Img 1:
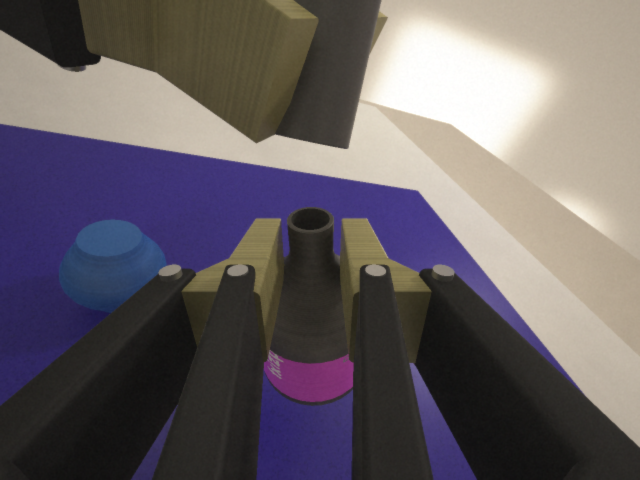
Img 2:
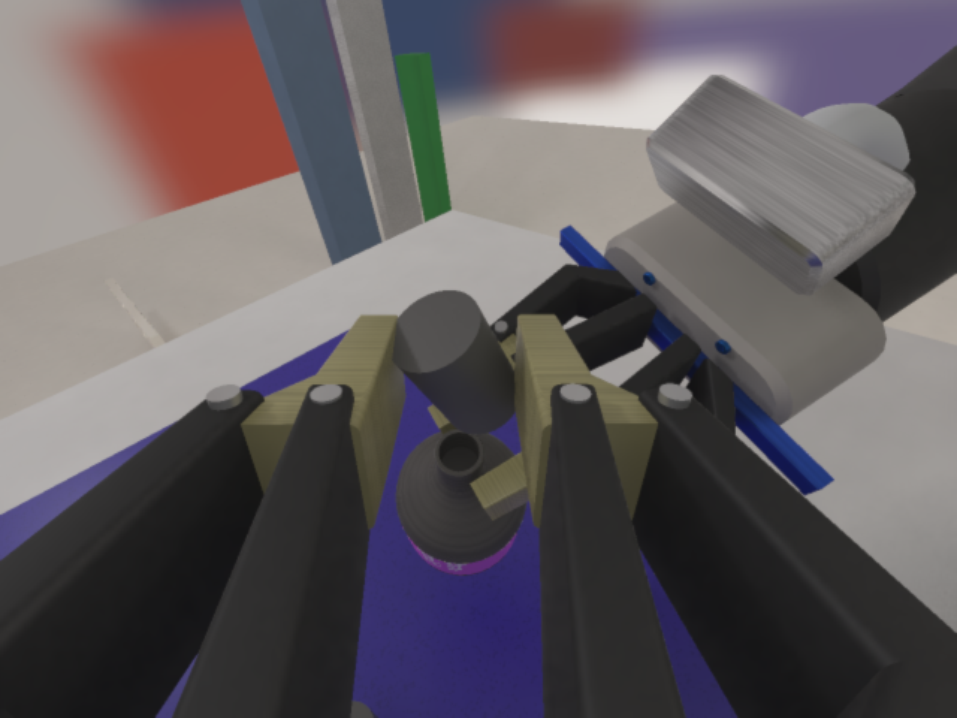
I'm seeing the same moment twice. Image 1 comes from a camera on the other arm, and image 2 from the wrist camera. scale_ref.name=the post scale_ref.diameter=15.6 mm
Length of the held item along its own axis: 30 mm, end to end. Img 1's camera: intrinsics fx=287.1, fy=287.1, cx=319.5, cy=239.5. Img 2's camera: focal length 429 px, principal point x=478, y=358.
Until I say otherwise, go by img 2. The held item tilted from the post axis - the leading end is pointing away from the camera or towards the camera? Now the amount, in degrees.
2° towards
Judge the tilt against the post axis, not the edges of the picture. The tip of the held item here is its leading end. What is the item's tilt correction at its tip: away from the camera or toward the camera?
The tip needs 2° away from the camera.
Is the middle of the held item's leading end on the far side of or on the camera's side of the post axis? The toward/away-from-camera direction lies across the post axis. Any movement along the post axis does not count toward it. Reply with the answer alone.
Far side
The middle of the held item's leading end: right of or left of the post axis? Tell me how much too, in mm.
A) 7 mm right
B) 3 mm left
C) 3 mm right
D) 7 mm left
A
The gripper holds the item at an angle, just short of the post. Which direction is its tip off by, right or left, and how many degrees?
Right, 21 degrees
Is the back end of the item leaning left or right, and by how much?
Left, 21°
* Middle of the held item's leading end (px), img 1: x=306, y=140
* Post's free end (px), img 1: x=310, y=218
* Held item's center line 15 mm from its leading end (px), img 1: x=318, y=72
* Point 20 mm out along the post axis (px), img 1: x=308, y=160
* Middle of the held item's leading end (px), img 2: x=482, y=397
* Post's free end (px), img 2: x=459, y=451
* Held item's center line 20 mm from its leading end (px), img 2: x=452, y=355
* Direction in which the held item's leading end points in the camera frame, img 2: [0.35, 0.54, 0.77]
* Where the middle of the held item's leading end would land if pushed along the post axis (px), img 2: x=480, y=439
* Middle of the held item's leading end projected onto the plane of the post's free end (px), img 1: x=309, y=232
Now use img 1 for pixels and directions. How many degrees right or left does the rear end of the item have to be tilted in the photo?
13° left.
